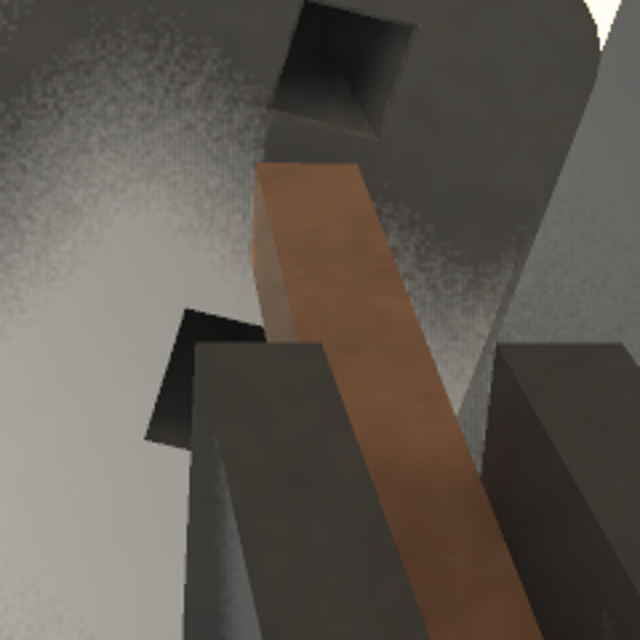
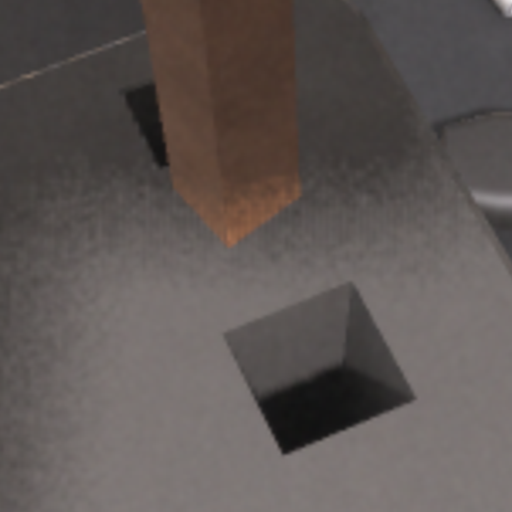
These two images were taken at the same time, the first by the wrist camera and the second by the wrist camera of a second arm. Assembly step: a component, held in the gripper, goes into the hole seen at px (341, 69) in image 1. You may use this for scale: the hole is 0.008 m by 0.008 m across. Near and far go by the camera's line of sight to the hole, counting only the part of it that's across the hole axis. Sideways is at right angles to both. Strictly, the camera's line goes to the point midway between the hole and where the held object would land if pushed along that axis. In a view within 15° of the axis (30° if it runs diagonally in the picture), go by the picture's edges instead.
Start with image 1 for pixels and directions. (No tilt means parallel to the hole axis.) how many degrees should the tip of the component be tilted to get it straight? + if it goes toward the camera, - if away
+2°

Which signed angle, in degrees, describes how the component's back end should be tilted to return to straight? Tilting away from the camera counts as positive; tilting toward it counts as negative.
+2°

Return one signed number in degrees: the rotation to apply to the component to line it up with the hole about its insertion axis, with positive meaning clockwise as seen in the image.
14

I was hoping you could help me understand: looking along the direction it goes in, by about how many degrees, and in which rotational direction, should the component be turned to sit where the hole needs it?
14° clockwise

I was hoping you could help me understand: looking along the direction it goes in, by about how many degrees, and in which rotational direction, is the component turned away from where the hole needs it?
14° counterclockwise

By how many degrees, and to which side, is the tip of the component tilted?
2° to the right

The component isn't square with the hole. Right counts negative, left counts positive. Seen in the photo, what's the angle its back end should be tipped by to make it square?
-2°

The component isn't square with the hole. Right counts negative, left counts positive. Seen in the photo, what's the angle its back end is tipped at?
2°

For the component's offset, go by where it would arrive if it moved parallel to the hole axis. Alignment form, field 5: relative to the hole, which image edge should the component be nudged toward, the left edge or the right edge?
Right edge

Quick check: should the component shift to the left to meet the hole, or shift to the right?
It should shift to the right.

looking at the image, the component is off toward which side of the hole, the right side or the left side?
the left side

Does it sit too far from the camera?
Yes.

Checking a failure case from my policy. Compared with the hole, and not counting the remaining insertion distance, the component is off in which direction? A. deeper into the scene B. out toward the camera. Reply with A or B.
A
